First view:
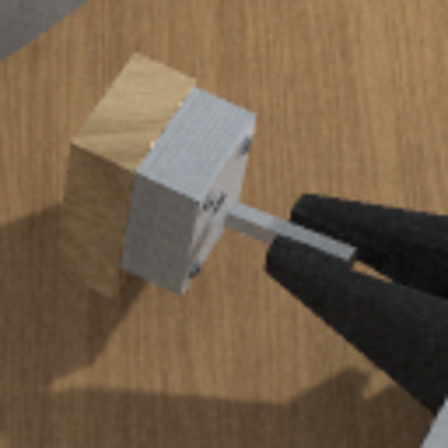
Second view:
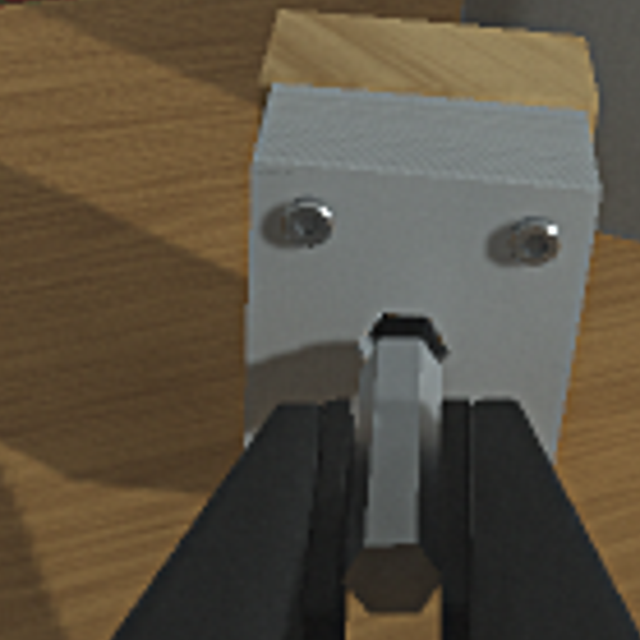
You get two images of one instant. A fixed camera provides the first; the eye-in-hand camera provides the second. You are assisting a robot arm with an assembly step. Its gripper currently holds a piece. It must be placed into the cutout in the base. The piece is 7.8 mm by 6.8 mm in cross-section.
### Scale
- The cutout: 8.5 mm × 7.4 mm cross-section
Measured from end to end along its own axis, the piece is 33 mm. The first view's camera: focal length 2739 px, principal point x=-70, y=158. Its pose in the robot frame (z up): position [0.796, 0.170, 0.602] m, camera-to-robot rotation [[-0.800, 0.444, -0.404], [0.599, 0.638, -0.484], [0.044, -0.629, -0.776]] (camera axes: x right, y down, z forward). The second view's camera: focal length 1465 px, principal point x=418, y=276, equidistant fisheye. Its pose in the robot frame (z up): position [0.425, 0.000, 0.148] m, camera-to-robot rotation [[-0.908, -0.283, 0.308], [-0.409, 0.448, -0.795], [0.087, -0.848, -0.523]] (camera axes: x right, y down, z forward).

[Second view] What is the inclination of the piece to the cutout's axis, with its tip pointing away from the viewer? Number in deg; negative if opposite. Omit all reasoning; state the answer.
+6
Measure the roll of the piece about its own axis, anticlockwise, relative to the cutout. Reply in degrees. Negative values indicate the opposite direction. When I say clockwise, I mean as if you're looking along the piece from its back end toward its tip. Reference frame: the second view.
+7
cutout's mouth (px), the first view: x=217, y=208
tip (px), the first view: x=230, y=214
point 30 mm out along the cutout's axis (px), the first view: x=326, y=259
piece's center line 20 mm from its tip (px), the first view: x=304, y=243
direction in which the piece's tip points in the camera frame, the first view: [-0.86, -0.35, 0.37]
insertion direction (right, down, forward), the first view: [-0.87, -0.41, 0.29]
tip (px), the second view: x=401, y=369
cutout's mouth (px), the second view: x=402, y=349
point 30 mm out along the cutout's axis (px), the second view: x=391, y=558
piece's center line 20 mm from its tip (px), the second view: x=396, y=487
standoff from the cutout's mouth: 3.6 mm
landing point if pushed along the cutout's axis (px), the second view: x=402, y=348
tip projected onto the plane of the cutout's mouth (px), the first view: x=217, y=208
